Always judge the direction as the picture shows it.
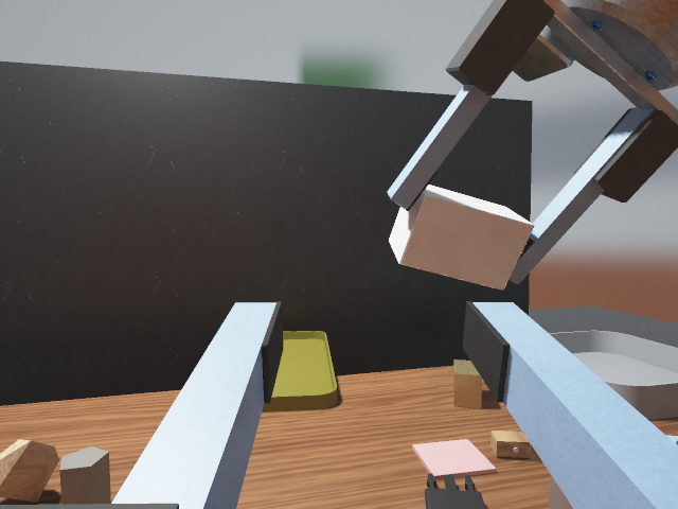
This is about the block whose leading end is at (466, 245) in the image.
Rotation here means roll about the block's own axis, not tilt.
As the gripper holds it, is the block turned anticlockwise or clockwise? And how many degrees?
18 degrees anticlockwise
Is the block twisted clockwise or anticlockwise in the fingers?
Anticlockwise
